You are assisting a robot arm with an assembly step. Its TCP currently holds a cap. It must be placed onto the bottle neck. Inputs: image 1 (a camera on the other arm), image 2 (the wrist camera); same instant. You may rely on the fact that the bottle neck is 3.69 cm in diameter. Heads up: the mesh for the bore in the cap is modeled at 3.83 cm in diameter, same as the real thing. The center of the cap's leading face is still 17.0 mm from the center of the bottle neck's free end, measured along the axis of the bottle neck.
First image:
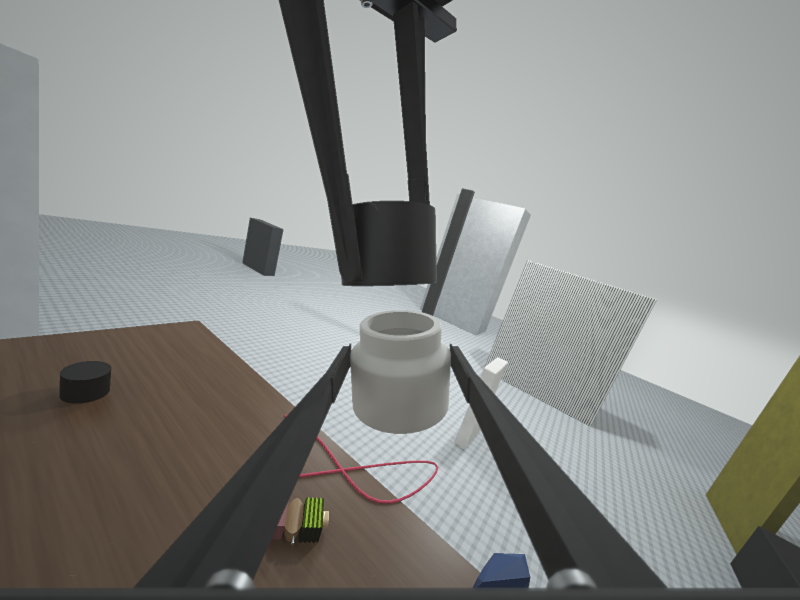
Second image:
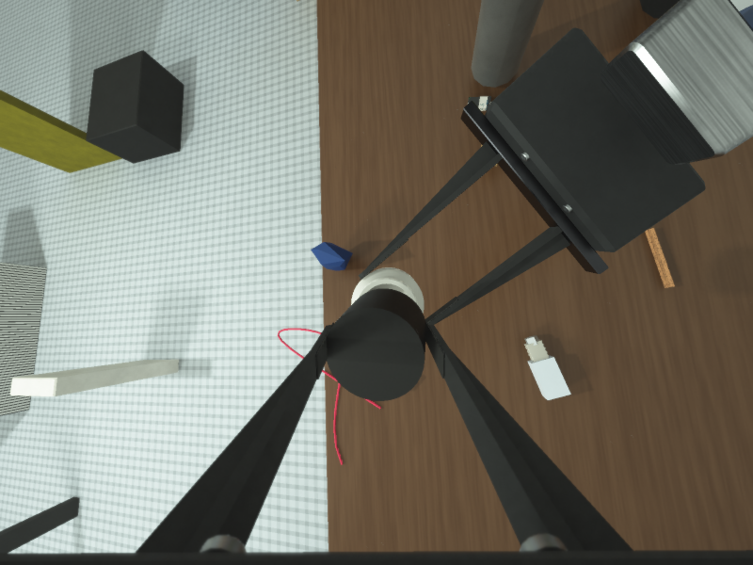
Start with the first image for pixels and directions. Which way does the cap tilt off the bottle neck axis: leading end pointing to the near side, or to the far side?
Near side
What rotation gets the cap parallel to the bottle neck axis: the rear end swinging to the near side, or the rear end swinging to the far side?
Near side
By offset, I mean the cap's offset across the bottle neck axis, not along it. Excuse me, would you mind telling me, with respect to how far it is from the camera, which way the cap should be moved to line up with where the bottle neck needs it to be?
Nearer the camera
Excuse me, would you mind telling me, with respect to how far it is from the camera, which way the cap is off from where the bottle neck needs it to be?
Too far from the camera
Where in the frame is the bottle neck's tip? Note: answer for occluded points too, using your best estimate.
(400, 322)
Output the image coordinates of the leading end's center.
(389, 283)
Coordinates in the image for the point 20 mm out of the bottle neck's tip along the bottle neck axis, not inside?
(400, 278)
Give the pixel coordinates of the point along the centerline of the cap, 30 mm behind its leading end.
(387, 215)
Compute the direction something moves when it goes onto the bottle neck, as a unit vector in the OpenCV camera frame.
[0.00, 0.96, 0.27]
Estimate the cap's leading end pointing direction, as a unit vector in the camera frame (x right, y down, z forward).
[0.03, 1.00, 0.09]
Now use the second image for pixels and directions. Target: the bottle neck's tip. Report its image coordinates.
(386, 309)
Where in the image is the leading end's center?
(385, 327)
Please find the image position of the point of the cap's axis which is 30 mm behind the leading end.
(373, 354)
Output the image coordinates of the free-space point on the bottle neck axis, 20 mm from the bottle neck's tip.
(385, 316)
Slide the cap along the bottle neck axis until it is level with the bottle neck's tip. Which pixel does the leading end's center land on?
(386, 320)
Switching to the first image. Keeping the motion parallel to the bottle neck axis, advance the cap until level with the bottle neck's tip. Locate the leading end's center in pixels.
(389, 319)
